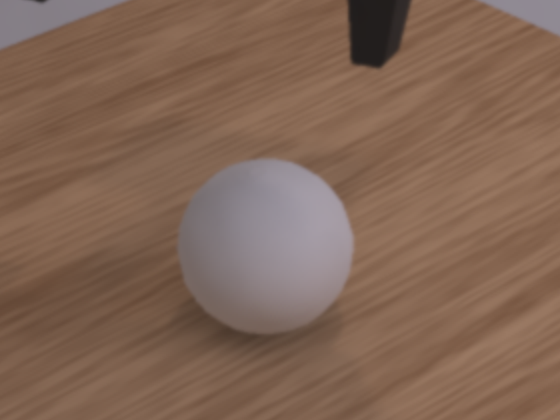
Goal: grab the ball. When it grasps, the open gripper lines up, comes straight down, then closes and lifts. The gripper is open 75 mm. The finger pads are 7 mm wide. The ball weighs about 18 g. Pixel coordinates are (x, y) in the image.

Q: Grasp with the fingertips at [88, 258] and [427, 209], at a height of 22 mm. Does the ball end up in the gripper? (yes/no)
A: yes
